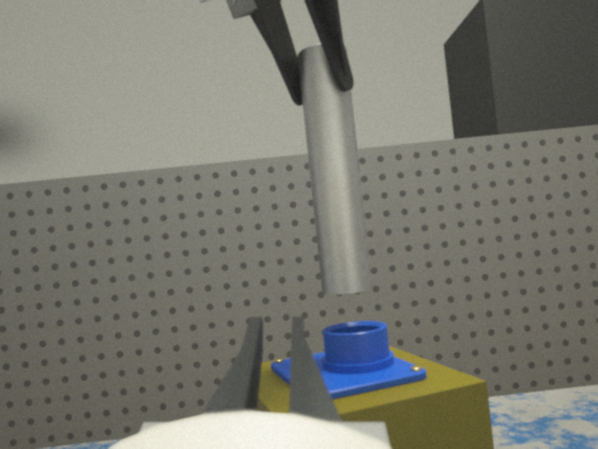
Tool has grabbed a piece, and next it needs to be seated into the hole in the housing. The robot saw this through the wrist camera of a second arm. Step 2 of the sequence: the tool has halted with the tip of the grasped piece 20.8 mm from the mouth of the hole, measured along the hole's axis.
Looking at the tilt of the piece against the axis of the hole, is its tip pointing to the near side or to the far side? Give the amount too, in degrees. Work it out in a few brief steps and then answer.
If it were straight, the piece would be seen about 83° from end-on
It's seen about 83° from end-on
Its upper end leans 83 - 83 = 0°
=> 0 degrees
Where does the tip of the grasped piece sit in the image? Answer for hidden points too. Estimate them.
[347, 290]
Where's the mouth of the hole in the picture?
[354, 327]
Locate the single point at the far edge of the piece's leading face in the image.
[347, 287]
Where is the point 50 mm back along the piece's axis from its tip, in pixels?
[338, 203]
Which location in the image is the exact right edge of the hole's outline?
[380, 324]
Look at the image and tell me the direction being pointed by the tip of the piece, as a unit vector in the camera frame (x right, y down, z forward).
[0.10, 0.99, -0.02]
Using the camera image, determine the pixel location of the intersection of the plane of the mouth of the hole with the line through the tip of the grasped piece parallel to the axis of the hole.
[351, 326]
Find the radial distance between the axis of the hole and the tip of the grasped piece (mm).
2.2 mm
